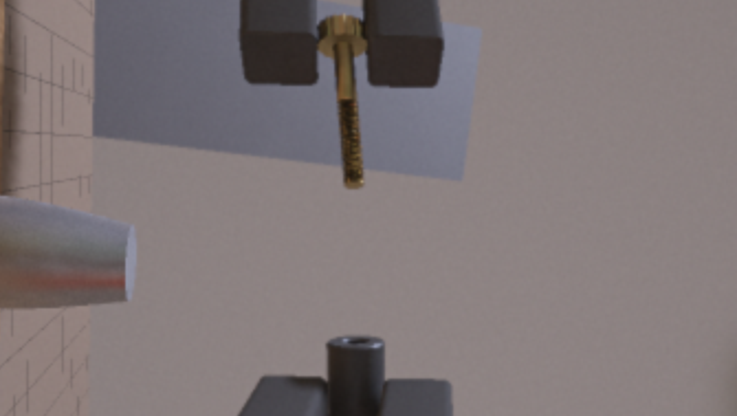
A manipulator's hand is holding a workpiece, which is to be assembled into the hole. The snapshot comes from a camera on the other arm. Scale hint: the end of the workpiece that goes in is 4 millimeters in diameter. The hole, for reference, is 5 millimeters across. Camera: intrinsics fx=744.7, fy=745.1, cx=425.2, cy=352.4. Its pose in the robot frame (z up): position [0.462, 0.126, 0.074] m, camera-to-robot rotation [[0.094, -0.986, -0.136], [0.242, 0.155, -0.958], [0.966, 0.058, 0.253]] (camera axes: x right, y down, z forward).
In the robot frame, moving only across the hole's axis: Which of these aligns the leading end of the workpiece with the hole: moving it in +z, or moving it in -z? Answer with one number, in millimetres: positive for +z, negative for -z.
+1

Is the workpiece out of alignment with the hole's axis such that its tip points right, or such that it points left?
Right

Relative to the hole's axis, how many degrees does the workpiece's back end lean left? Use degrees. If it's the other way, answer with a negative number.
+3

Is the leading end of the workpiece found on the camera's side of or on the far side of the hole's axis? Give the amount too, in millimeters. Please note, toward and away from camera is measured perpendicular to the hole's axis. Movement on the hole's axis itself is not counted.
6 mm to the camera's side

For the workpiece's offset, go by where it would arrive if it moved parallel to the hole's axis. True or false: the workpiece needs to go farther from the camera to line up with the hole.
True

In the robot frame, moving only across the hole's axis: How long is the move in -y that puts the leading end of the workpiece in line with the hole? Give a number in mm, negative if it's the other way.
+6

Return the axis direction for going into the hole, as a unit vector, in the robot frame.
[-0.99, -0.06, 0.11]

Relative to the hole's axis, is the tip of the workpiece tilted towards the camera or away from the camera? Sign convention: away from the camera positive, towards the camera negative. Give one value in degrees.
-20

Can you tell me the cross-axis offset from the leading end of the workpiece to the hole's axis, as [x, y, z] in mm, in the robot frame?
[0.4, -6.4, 0.6]

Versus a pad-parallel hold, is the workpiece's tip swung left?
No

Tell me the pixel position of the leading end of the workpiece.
[354, 185]

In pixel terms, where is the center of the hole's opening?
[355, 340]

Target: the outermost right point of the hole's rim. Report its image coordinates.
[368, 340]

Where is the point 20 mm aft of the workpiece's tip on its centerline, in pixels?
[345, 82]

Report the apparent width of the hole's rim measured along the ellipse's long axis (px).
25

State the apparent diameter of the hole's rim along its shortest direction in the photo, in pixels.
5

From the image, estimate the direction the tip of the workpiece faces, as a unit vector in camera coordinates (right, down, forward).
[0.09, 0.99, -0.11]

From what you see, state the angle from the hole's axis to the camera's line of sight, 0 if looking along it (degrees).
78

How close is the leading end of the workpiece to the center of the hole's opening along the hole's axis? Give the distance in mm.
30 mm

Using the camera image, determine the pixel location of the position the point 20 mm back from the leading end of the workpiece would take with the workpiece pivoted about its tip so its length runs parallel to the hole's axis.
[352, 70]
